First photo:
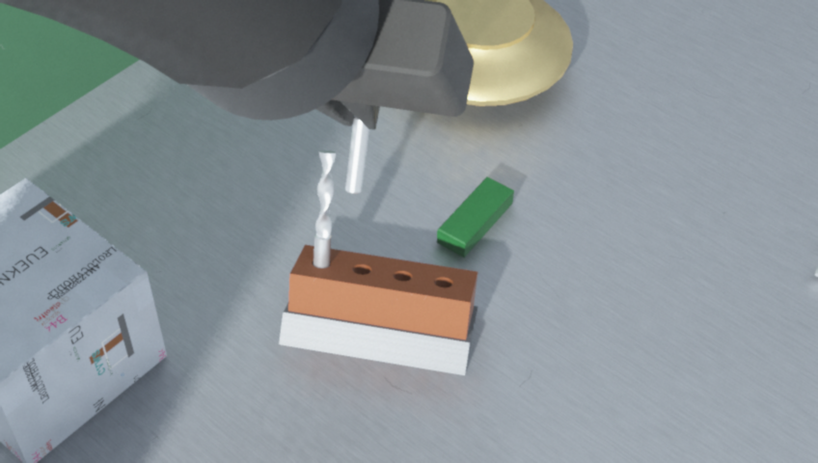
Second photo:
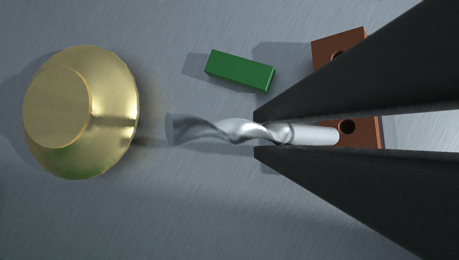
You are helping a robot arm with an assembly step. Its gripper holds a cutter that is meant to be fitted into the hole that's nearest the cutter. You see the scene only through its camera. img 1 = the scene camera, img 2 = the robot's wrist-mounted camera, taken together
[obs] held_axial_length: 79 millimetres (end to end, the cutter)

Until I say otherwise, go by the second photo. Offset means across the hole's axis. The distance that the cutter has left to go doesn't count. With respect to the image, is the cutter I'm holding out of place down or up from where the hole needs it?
down

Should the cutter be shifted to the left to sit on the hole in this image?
Yes

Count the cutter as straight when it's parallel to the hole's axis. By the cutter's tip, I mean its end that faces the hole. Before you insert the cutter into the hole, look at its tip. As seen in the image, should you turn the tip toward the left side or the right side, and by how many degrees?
The left side, 12 degrees
